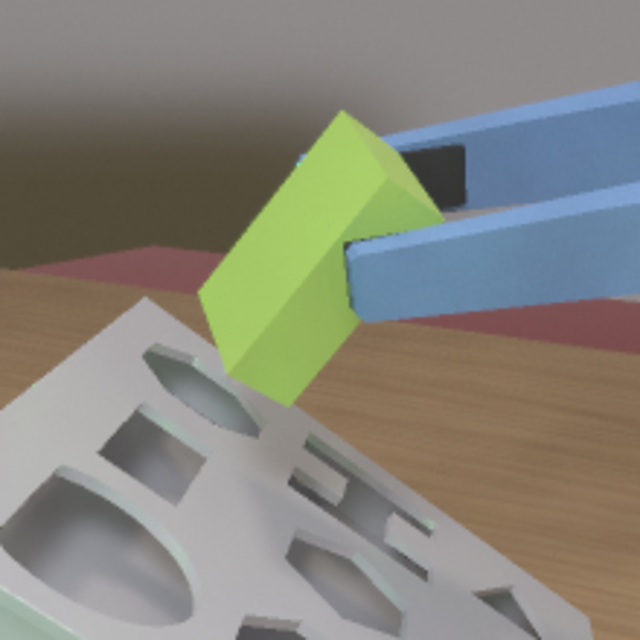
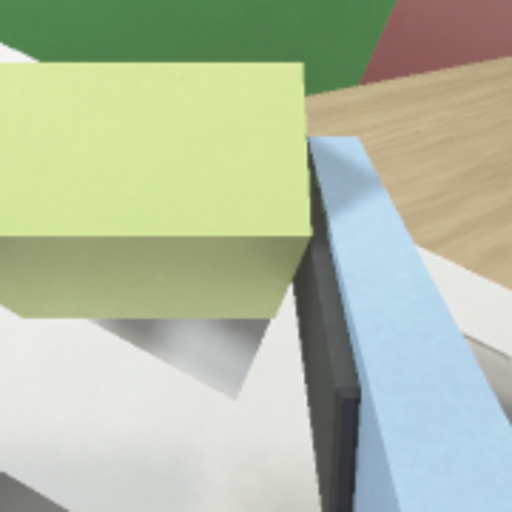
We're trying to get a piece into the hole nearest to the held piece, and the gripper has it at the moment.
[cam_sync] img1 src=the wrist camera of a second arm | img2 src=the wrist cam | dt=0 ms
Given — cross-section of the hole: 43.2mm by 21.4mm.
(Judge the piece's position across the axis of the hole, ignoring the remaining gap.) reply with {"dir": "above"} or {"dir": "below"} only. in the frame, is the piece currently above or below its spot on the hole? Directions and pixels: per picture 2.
{"dir": "below"}

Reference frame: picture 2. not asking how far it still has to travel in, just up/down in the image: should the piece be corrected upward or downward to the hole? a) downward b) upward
b

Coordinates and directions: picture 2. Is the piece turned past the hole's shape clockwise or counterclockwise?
counterclockwise

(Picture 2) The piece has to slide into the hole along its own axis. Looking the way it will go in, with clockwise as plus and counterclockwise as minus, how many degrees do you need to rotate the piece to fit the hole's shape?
+26°

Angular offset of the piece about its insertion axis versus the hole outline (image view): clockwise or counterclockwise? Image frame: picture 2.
counterclockwise

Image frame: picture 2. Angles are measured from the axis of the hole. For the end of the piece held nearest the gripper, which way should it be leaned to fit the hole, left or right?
right

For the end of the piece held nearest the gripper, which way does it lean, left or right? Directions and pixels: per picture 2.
left
